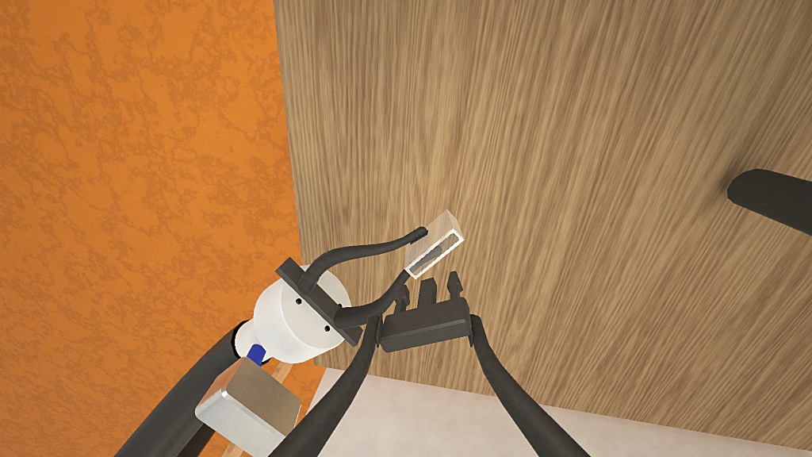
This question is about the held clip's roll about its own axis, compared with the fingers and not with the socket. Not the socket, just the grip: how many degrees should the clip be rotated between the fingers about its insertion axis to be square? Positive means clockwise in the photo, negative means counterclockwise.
20°
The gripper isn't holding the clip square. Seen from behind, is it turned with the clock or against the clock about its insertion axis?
It's turned against the clock.
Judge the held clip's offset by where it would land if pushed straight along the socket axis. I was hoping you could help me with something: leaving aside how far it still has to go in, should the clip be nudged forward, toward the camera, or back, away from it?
forward
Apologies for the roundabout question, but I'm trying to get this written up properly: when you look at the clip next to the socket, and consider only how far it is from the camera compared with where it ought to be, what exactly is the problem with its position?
It's too far from the camera
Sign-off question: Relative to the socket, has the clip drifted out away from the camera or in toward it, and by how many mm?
Out away from the camera, 4.8 mm
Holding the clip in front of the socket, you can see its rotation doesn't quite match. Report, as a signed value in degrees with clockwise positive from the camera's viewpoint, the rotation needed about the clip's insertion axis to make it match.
-21 degrees
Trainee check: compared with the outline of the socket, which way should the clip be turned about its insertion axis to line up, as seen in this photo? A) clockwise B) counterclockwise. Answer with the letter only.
B
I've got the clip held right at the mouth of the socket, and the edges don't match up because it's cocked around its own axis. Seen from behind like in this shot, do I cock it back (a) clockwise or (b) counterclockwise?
b
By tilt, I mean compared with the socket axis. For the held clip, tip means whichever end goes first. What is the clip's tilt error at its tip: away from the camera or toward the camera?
The tip is off by 3° toward the camera.
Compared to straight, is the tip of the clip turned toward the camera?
Yes
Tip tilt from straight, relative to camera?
3° toward the camera.
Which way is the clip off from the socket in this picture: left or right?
left
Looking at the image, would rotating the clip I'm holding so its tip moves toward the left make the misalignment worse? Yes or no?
No
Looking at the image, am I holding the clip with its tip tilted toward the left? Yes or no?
No
